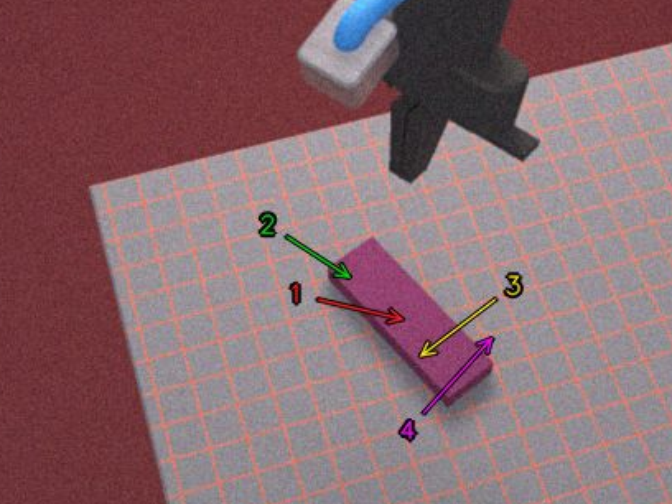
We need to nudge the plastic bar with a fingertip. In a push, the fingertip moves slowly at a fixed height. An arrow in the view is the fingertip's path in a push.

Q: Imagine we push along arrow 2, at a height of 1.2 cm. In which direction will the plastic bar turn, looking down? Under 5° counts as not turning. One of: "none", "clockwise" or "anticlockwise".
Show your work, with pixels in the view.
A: The push goes from (286, 236) to (348, 276).
In the view, it goes mostly right.
The center of mass is at (408, 319).
The push's line passes through the center of mass.
Pushing right, through the center of mass, slides it with almost no turn.
Answer: none
